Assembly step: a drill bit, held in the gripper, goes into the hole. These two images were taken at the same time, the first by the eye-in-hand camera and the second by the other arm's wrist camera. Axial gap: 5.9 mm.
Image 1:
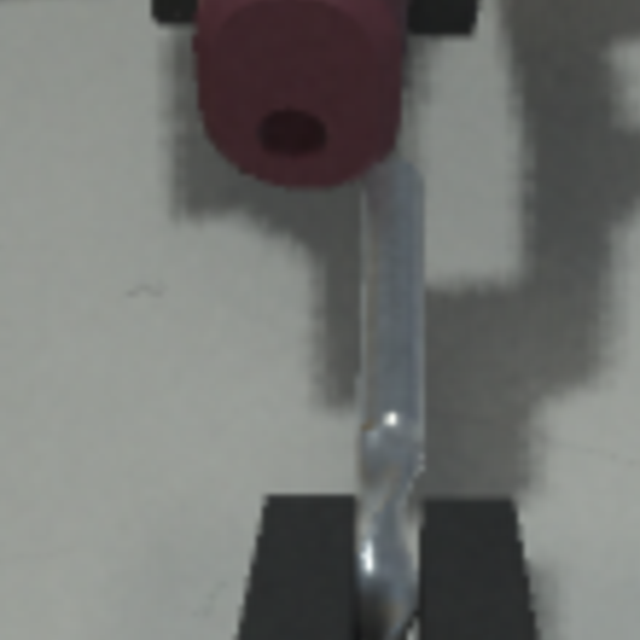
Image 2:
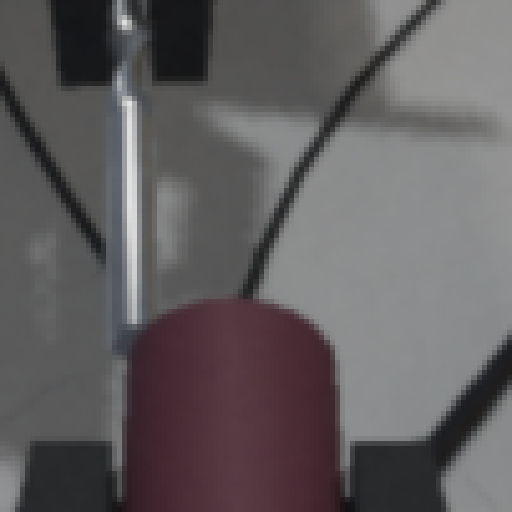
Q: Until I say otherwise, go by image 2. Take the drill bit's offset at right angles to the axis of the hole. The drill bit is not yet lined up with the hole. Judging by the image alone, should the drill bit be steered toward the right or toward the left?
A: Toward the right

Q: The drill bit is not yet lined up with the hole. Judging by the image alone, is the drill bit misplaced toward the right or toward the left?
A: Toward the left

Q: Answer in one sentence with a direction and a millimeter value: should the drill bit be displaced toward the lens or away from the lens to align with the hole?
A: It should be displaced 1.4 mm away from the lens.

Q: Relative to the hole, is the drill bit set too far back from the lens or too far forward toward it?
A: Too far forward toward the lens, 1.4 mm.

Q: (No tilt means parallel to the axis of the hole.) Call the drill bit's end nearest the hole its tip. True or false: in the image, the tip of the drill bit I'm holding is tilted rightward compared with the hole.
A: True

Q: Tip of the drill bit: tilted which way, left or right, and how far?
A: 3° to the right

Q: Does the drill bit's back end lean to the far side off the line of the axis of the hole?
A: no

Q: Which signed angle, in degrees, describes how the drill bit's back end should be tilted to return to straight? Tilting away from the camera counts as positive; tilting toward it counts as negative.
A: +3°
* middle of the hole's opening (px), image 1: (292, 136)
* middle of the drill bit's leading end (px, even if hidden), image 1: (394, 178)
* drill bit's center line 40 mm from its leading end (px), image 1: (387, 627)
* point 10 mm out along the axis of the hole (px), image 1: (280, 230)
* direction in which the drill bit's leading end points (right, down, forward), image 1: [0.02, -0.77, 0.64]
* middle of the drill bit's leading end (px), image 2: (133, 345)
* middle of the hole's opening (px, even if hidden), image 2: (237, 418)
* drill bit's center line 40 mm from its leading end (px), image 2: (130, 17)
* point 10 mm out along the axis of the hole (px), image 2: (236, 323)
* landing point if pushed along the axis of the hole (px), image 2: (130, 403)
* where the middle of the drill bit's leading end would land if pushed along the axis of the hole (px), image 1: (398, 123)

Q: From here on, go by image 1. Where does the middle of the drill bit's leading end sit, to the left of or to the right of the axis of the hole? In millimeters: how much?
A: right, 7.9 mm

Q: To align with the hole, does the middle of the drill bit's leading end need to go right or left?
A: left

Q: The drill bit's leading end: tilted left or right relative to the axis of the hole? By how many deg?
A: left, 2°

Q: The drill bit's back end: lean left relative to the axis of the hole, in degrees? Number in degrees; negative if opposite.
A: -2
